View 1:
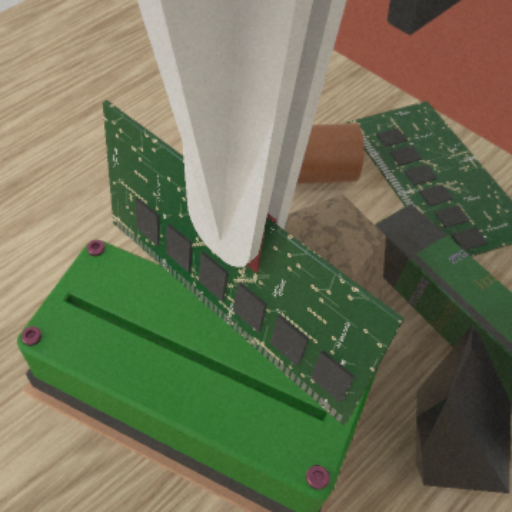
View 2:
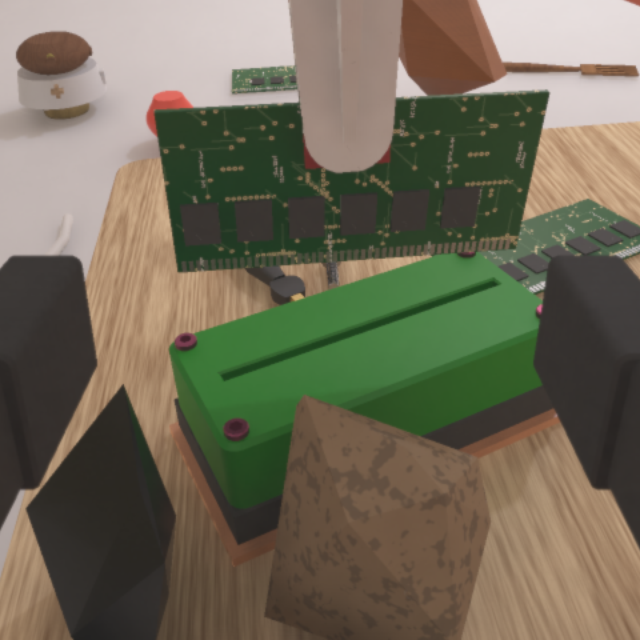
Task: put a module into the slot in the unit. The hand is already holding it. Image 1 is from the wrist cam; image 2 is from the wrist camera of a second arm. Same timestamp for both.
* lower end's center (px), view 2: (349, 259)
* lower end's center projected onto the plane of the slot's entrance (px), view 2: (351, 339)
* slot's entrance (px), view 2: (369, 325)
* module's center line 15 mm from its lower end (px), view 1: (219, 280)
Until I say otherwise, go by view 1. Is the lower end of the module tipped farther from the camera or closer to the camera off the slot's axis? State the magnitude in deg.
5° closer
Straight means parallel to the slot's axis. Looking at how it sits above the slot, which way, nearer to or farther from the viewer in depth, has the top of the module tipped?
Away from the viewer
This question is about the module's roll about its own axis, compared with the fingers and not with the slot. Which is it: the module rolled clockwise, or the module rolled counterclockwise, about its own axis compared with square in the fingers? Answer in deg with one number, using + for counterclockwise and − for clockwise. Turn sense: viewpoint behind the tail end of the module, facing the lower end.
1
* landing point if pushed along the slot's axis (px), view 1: (213, 354)
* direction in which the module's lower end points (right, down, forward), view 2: [0.00, 0.77, 0.64]
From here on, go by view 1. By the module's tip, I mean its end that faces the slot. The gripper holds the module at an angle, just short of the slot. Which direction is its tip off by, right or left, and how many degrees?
Left, 3 degrees
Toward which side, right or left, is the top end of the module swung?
right
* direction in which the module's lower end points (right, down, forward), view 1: [-0.02, 0.63, 0.77]
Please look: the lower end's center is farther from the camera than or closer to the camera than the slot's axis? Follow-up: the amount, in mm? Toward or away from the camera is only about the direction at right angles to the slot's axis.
1 mm closer
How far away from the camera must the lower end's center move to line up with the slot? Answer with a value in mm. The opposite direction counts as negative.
1
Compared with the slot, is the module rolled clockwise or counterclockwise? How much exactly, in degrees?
20° clockwise
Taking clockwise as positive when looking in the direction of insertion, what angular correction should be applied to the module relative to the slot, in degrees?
-20°
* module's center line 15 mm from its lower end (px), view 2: (351, 215)
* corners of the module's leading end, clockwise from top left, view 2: (187, 269), (505, 246), (507, 250), (186, 272)
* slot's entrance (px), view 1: (187, 352)
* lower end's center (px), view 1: (216, 311)
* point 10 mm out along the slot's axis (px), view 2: (369, 299)
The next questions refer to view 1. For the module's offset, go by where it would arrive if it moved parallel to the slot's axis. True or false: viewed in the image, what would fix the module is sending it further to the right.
False
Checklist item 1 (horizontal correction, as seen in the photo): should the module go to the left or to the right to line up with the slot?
Left
